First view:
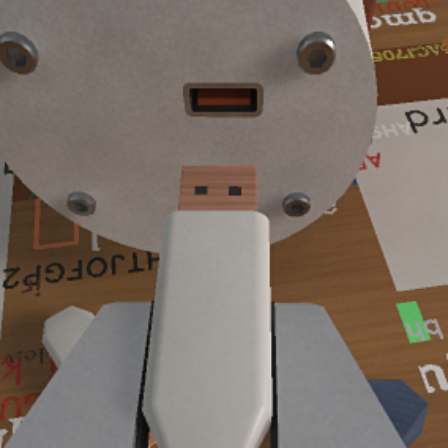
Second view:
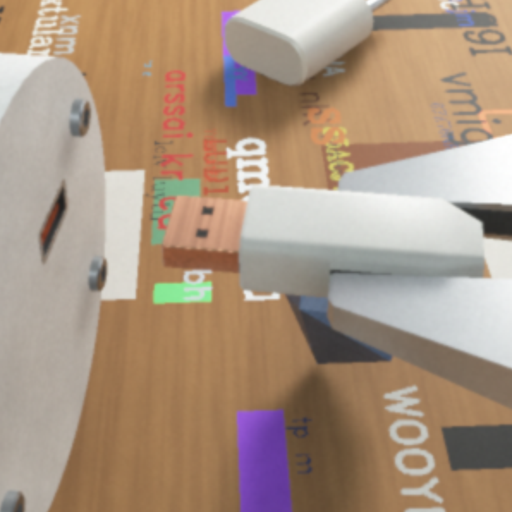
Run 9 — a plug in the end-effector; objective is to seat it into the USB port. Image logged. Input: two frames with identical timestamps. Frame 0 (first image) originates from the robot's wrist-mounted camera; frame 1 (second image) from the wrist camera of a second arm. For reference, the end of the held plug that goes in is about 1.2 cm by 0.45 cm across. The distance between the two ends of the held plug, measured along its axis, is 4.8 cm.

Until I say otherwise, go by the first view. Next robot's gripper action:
It's lined up and straight, so push it straight in.
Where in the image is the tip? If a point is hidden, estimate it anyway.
(220, 175)
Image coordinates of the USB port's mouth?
(223, 100)
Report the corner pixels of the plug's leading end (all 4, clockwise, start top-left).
(181, 164), (256, 164), (256, 185), (185, 185)
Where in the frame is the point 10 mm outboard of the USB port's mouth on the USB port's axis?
(221, 138)
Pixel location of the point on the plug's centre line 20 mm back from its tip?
(215, 275)
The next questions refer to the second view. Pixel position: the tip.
(169, 230)
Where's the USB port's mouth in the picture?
(53, 220)
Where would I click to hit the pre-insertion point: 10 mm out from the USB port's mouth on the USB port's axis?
(115, 225)
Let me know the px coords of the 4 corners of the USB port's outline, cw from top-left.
(63, 184), (66, 207), (44, 258), (40, 235)
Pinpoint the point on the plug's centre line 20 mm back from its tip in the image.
(297, 240)
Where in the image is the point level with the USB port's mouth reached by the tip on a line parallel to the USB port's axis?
(53, 220)
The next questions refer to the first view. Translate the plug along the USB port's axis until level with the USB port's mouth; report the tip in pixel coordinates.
(223, 100)
